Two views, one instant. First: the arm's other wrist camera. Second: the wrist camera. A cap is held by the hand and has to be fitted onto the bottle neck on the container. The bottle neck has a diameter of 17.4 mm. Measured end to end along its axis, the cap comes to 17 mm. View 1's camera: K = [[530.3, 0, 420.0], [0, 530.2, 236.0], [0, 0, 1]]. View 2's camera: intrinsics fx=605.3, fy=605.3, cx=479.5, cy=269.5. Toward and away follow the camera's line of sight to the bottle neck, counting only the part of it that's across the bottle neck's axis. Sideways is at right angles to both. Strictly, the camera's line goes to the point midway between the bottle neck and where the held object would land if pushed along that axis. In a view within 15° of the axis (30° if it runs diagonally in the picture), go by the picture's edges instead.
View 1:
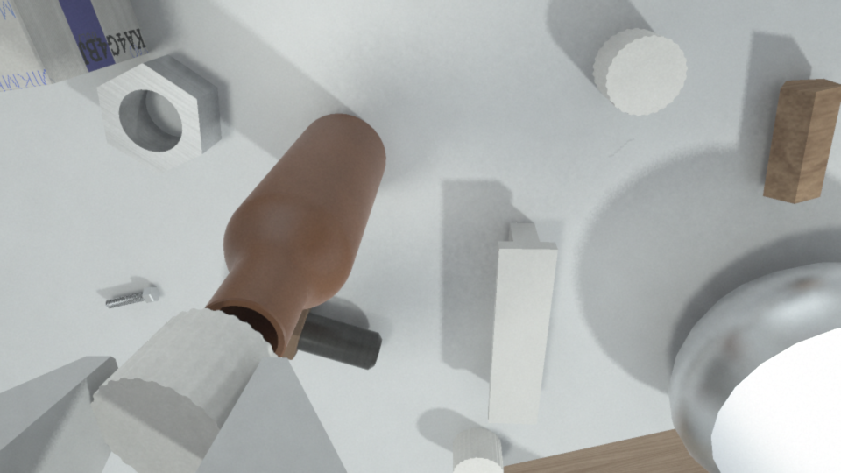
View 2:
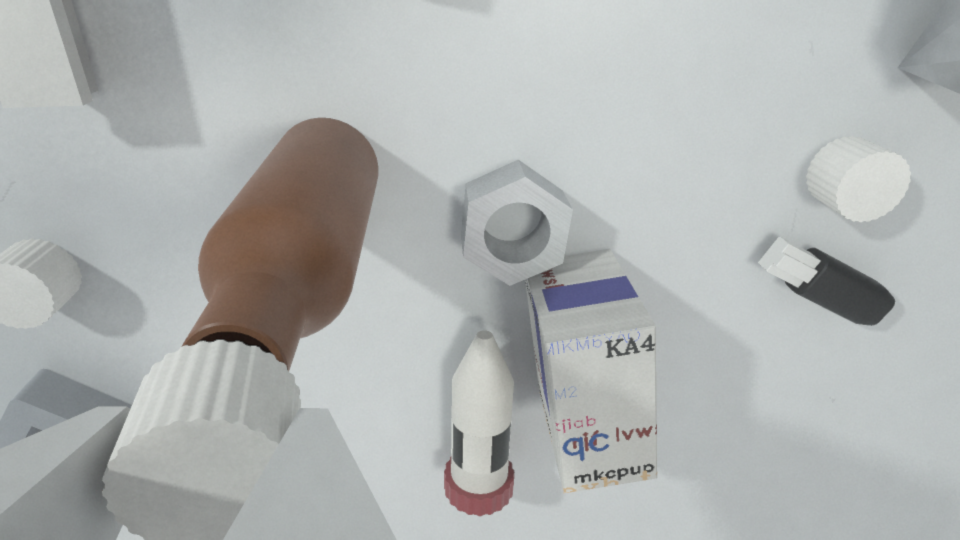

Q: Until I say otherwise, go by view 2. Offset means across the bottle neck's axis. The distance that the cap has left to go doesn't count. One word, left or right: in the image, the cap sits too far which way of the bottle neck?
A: right
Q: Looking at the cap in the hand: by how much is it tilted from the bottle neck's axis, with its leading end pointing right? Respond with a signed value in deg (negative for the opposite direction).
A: -8
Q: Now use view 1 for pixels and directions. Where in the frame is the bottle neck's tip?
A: x=241, y=336
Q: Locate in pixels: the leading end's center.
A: x=221, y=362
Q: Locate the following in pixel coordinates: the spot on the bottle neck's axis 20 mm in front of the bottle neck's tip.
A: x=196, y=415
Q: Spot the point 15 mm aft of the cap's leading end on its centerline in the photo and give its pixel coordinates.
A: x=169, y=426
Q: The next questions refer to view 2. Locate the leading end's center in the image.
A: x=222, y=403
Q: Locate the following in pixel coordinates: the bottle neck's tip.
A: x=233, y=367
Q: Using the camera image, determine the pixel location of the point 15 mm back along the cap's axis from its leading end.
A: x=206, y=476
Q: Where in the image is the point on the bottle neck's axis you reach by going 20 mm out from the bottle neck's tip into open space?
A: x=191, y=456
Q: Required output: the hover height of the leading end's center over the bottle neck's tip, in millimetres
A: 8 mm
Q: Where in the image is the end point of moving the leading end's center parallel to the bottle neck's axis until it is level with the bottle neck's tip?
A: x=237, y=370
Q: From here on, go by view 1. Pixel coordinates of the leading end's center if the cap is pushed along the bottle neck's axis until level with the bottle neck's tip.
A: x=238, y=333
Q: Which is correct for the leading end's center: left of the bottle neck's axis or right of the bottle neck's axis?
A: Left
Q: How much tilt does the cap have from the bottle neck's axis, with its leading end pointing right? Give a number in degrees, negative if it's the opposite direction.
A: 8
